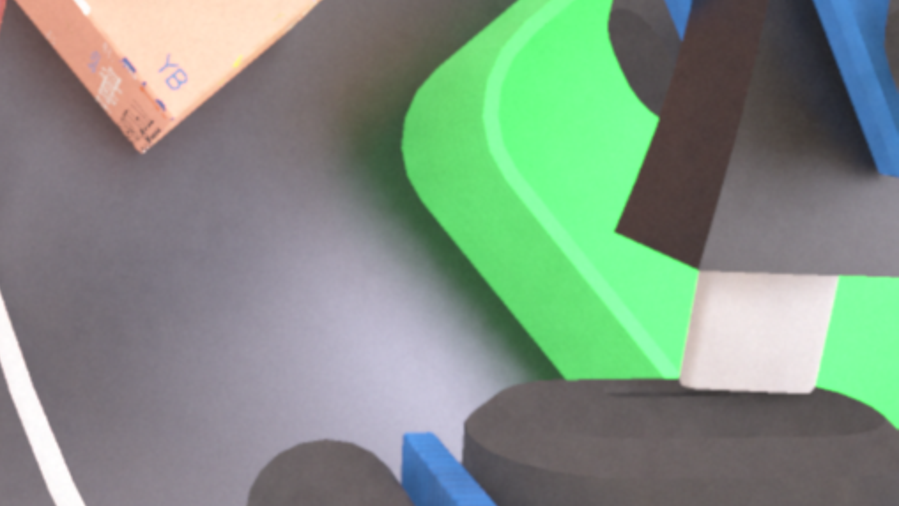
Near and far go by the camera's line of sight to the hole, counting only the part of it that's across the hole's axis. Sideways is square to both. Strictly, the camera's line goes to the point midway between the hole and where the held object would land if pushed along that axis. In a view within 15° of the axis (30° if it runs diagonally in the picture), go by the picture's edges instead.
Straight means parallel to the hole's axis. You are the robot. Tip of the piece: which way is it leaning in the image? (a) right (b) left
b
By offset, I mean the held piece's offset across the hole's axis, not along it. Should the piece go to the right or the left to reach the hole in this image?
The left
